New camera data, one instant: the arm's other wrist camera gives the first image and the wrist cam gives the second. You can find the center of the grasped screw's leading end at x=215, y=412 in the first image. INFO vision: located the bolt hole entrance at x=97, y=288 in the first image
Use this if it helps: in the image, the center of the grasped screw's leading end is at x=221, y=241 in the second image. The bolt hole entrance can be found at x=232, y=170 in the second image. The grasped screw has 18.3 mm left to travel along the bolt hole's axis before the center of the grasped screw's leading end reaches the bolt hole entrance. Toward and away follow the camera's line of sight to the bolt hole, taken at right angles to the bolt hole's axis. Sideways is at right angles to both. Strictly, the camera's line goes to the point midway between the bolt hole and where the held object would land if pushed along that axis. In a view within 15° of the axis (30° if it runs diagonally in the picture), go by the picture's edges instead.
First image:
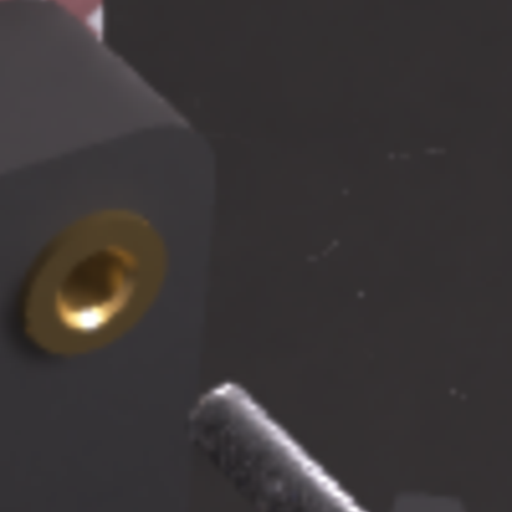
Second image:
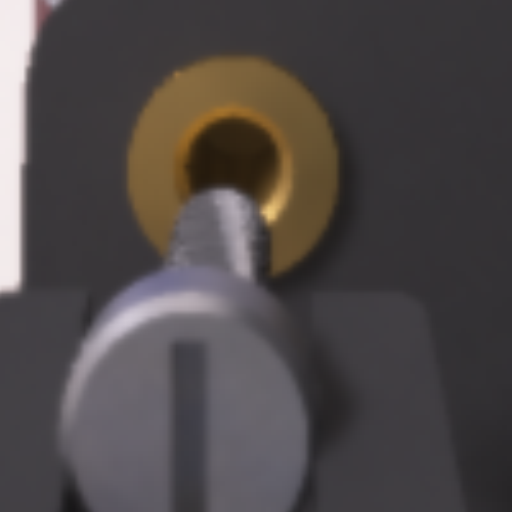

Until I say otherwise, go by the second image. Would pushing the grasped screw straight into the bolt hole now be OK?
Yes. It's lined up and straight, so guide it straight in.

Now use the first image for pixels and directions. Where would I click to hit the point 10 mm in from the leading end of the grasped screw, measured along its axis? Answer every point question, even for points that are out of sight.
x=286, y=486

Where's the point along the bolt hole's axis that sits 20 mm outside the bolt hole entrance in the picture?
x=227, y=424

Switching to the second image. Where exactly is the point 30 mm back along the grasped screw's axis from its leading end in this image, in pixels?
x=194, y=409

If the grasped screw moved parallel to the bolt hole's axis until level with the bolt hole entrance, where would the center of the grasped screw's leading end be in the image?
x=231, y=171

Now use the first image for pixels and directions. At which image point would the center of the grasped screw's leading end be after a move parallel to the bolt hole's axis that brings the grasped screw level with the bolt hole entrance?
x=96, y=287
